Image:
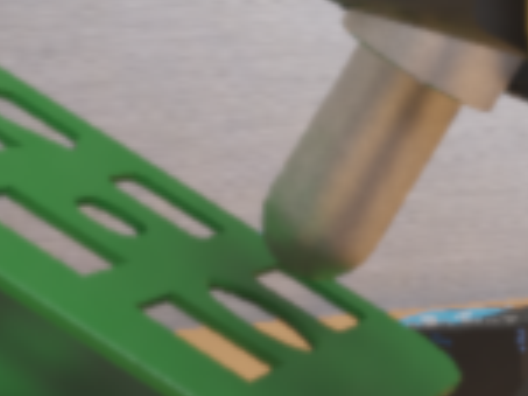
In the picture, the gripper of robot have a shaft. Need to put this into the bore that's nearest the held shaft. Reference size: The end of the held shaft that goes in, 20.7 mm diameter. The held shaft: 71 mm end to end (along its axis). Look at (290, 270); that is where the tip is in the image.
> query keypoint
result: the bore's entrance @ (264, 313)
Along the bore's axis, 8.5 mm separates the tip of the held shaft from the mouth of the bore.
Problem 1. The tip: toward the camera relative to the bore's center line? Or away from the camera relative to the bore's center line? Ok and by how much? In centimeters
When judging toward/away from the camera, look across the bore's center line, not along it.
Can't tell exactly from this view: probably between 0.7 cm toward and 0.5 cm away. I'd look again from closer, or from another side.
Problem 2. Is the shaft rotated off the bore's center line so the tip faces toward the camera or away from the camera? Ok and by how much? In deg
0 deg
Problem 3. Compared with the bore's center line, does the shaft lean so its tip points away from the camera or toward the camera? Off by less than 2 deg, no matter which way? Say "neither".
neither
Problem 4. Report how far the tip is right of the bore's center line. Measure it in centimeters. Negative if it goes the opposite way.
0.0
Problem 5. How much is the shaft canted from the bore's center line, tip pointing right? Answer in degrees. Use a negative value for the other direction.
0
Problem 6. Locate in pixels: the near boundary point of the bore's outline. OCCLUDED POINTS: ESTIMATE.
(257, 325)
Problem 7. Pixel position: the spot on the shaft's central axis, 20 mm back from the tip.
(353, 167)
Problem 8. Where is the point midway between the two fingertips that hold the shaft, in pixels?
(420, 32)
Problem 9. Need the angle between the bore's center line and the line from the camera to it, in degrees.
78
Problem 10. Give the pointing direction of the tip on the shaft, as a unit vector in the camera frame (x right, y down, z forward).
[-0.52, 0.85, -0.05]
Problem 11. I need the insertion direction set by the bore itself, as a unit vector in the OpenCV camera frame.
[-0.52, 0.85, -0.05]
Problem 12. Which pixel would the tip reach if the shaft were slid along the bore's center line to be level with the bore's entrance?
(264, 313)
